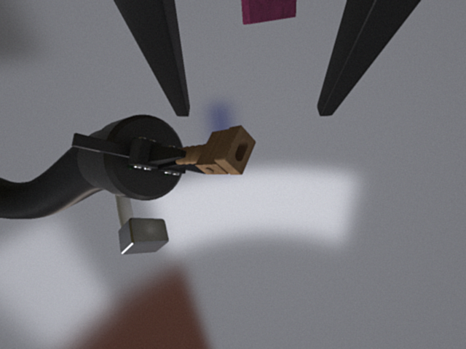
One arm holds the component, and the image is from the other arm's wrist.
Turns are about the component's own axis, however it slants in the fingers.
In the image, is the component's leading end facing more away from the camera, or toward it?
Toward

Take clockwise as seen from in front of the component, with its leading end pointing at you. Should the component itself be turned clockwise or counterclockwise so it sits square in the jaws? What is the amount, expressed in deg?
Counterclockwise, 22°
